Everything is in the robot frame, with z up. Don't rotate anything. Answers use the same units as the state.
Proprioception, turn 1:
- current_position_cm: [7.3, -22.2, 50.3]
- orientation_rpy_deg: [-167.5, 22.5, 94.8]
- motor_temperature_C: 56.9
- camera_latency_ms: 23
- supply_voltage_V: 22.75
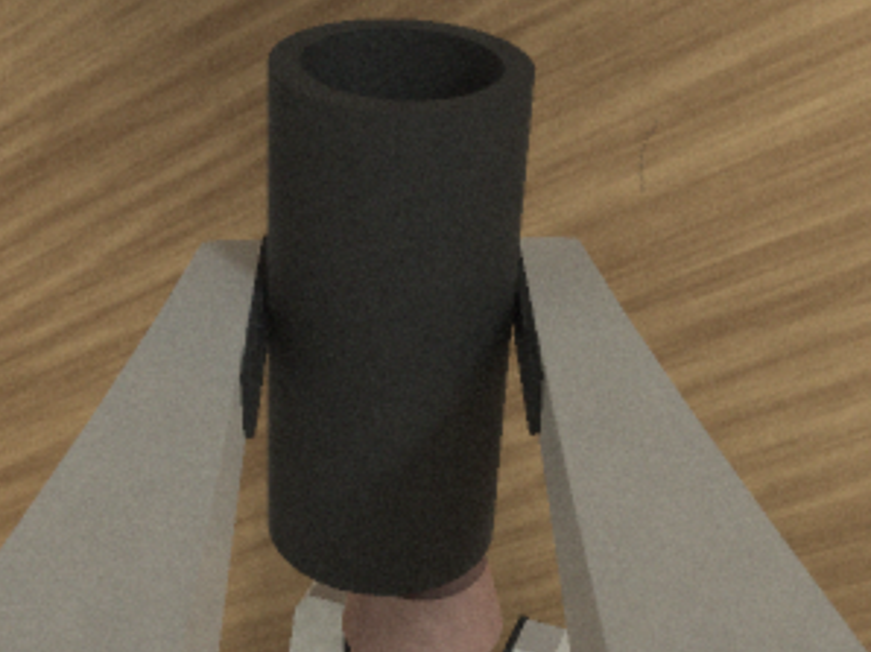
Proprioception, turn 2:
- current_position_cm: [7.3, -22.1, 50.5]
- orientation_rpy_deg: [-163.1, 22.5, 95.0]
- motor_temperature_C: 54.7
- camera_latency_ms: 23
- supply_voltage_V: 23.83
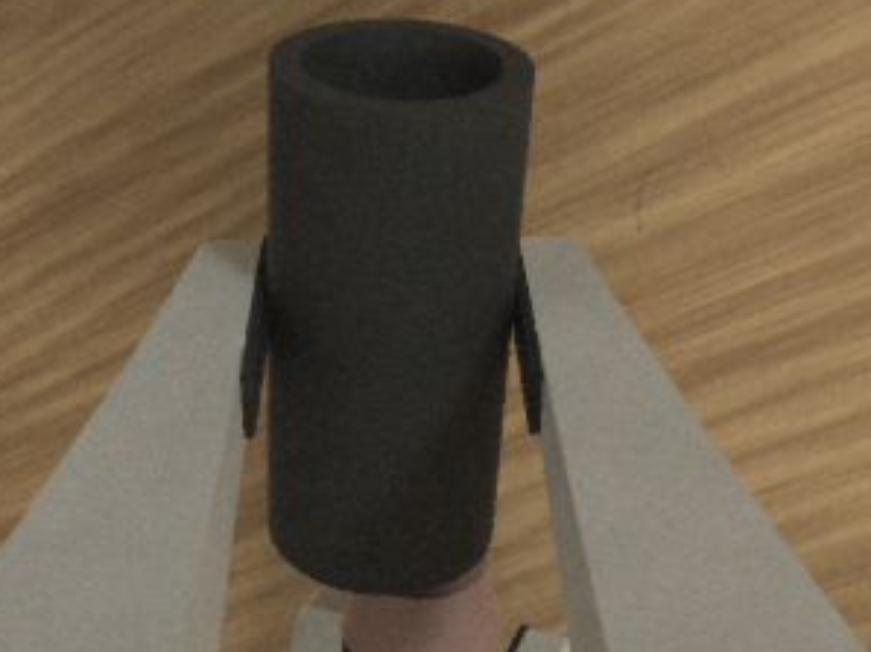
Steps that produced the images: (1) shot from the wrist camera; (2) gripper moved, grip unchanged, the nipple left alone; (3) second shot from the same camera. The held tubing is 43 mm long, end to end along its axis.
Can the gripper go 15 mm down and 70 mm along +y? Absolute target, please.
[7.3, -15.1, 49.0]
